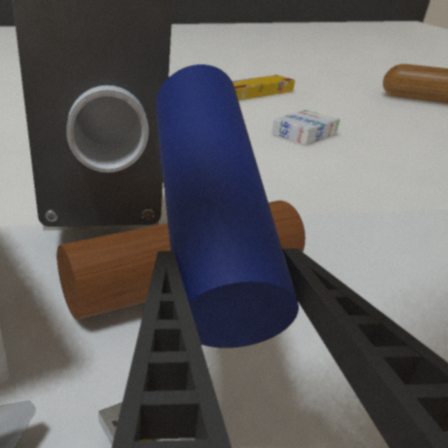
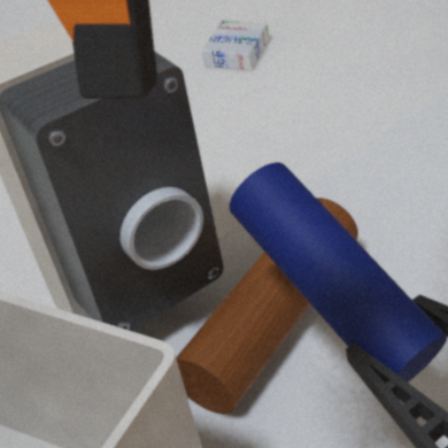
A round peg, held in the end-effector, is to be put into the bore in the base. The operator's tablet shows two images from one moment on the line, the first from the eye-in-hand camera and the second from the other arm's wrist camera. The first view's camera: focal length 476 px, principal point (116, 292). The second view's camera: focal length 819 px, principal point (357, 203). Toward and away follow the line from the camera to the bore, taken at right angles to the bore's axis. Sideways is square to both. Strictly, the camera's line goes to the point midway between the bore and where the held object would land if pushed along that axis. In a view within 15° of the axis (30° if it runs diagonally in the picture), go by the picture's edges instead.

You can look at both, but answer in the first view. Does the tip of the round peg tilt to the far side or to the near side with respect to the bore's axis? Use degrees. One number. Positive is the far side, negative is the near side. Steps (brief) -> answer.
If it were straight, the round peg would be seen about 18° from end-on
It's seen about 33° from end-on
Its back end leans 33 - 18 = 15° to the far side, so its tip points to the near side
Answer: -15
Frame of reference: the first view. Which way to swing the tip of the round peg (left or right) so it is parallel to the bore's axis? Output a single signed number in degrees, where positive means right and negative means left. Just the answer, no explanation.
-6
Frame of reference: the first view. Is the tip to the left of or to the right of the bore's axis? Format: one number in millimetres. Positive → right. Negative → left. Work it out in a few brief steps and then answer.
Tip at (195, 103), bore at (107, 133)
Gap along the axis ≈ 18.9 mm
Pushed straight in, it lands at (186, 87)
Its miss has a component of 87.6 px right
Scale that way ≈ 3.05 px/mm
Offset = 87.6 / 3.05 = 28.7 mm
Answer: 28.7
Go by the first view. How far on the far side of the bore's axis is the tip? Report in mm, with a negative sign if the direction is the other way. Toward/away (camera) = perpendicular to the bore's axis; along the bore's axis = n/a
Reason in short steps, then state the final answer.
The first view: tip at (195, 103), bore at (107, 133)
The second view: tip at (258, 189), bore at (167, 232)
Let g be the gap along the axis, d the offset away from the first view's camera, and s the offset to the right in the first view
s ≈ 28.7 mm
In the first view it looks -7.5 mm out along the axis: 0.31 g + 0.92 d - 0.26 s = -7.5
In the second view it looks 11.7 mm out along the axis: 0.72 g + 0.69 d + 0.09 s = 11.7
Solving: g = 18.8 mm, d = -6.4 mm
Answer: -6.4
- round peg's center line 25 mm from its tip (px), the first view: (205, 157)
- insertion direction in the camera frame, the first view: [-0.03, -0.60, 0.80]
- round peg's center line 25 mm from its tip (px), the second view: (307, 243)
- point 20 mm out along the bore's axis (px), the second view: (201, 263)
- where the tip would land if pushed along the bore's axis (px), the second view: (224, 163)
